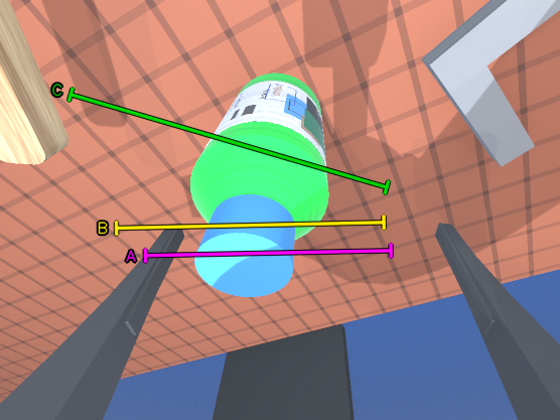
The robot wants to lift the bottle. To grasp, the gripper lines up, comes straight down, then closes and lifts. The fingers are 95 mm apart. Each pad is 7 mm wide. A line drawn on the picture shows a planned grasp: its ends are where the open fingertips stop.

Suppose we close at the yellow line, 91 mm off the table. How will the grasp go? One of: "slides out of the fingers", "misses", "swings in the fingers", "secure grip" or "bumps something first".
secure grip
